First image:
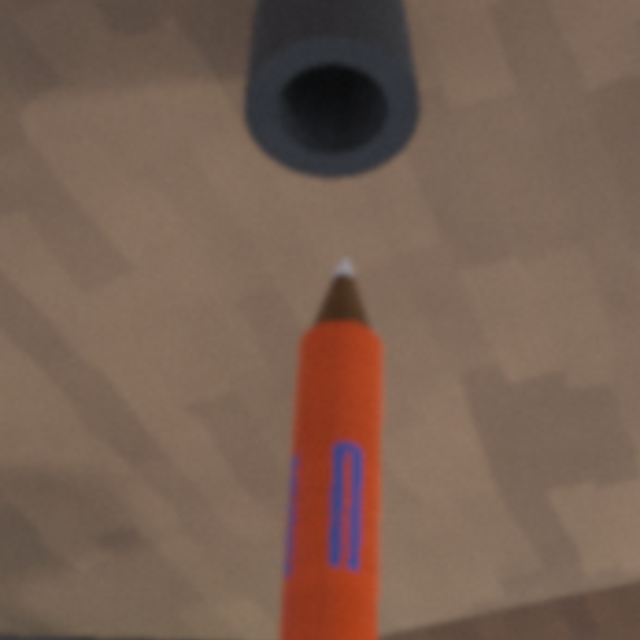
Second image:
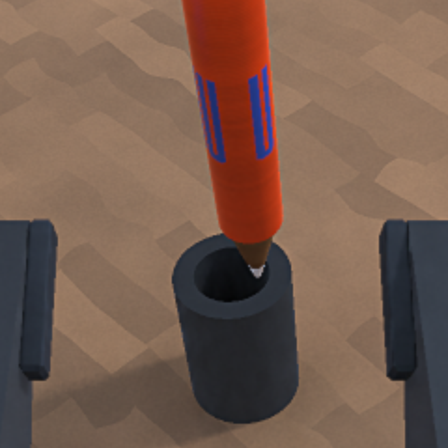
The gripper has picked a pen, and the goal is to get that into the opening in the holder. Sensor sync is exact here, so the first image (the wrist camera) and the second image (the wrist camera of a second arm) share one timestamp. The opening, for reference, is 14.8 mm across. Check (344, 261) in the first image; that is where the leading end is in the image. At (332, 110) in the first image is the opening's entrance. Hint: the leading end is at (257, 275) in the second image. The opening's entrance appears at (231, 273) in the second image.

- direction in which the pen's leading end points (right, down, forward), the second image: [0.10, 0.58, 0.81]
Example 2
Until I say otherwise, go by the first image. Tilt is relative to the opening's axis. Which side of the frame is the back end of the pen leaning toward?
Left
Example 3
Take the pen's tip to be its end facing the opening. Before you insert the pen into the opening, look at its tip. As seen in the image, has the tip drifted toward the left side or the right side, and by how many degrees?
The right side, 3 degrees
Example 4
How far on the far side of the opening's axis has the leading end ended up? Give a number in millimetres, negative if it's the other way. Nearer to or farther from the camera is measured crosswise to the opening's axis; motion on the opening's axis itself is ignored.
15.9
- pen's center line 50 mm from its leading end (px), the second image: (230, 58)
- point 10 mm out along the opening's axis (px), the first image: (332, 145)
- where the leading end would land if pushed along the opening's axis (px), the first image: (342, 202)
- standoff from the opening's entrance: 14.5 mm
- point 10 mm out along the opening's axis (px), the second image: (226, 236)
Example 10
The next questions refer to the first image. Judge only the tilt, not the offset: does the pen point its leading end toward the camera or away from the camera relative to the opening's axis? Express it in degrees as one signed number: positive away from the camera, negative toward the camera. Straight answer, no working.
-8
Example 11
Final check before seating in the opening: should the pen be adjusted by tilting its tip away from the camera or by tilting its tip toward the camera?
It should be adjusted by tilting its tip 8° away from the camera.
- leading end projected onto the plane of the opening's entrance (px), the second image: (263, 329)
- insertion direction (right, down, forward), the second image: [0.10, 0.69, 0.71]
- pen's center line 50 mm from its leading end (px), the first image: (330, 586)
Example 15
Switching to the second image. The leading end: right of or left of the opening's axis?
right
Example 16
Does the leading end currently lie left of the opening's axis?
no
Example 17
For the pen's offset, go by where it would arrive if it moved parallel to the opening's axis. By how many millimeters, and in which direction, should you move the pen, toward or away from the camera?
15.2 mm away from the camera
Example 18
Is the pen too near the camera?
Yes
